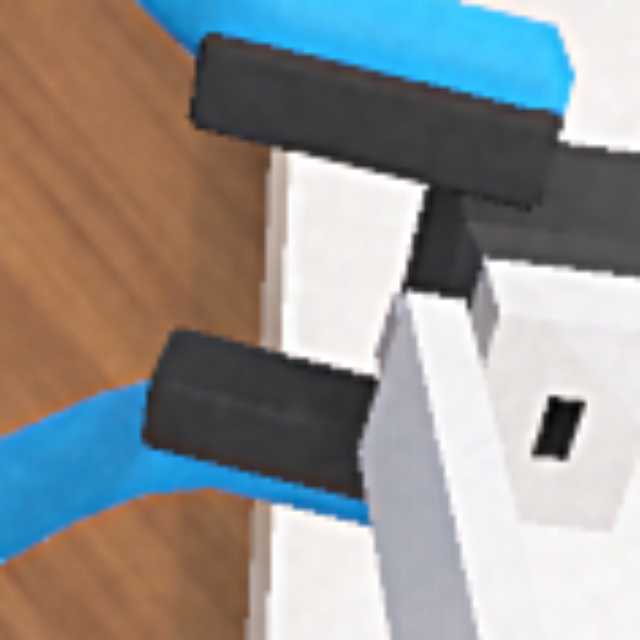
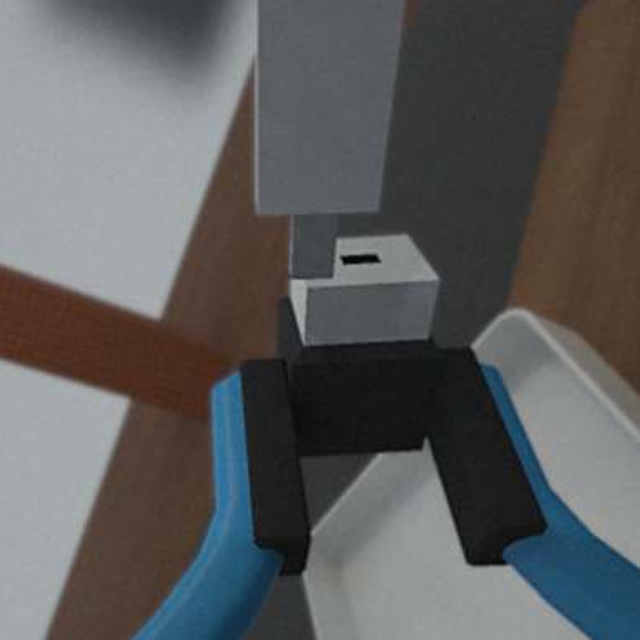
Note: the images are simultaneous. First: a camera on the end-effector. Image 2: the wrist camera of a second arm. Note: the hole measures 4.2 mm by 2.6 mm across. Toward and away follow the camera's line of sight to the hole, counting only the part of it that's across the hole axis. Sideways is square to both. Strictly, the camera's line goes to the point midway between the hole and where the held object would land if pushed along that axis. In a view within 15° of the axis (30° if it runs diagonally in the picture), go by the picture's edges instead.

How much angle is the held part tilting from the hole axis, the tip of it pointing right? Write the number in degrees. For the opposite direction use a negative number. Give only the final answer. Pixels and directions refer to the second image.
-0.5
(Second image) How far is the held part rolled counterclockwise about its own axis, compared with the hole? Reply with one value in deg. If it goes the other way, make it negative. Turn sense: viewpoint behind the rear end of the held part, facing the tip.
-2.9
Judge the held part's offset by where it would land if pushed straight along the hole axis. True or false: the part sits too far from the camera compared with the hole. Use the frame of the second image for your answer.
False
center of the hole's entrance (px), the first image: [558, 428]
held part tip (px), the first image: [399, 325]
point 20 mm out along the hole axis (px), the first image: [609, 609]
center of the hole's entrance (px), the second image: [360, 259]
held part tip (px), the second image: [310, 274]
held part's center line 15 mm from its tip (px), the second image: [322, 85]
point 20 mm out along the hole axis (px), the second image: [382, 51]
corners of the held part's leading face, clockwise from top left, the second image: [289, 270], [330, 268], [333, 279], [290, 280]
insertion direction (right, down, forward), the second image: [0.06, 0.79, 0.61]
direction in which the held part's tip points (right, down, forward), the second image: [0.05, 0.79, 0.61]
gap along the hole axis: 5.0 mm
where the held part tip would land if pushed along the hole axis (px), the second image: [308, 323]
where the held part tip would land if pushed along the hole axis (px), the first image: [391, 284]
